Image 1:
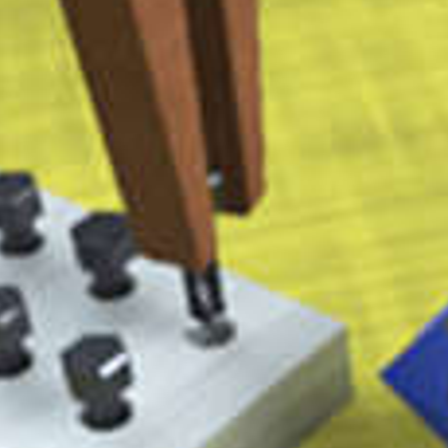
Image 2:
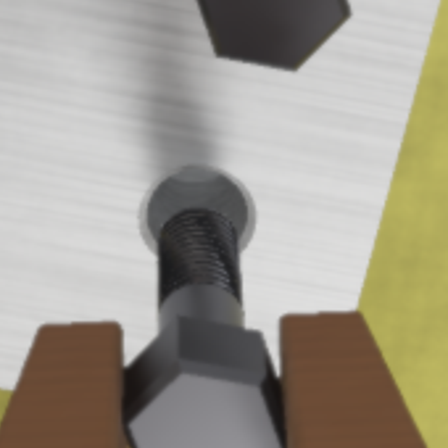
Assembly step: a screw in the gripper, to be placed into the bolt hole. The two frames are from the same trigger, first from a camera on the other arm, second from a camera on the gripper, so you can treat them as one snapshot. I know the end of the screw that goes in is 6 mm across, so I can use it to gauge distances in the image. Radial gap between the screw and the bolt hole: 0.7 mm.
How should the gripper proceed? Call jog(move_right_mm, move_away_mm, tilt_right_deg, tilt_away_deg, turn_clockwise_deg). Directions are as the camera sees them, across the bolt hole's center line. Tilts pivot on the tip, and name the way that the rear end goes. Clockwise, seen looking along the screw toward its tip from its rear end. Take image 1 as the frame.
jog(0.0, 0.0, 0, 0, 0)
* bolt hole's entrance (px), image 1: x=210, y=331
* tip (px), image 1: x=207, y=312
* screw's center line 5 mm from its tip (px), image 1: x=203, y=286
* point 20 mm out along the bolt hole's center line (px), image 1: x=193, y=224
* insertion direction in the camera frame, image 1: [0.11, 0.75, 0.66]
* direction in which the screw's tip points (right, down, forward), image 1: [0.11, 0.75, 0.66]
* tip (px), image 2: x=198, y=241
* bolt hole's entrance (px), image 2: x=197, y=218
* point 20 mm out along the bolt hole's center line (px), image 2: x=202, y=361
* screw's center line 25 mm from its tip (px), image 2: x=205, y=435
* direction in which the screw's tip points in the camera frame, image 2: [-0.03, -0.34, 0.94]
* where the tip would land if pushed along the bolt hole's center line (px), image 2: x=197, y=218
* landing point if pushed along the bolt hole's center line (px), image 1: x=210, y=331
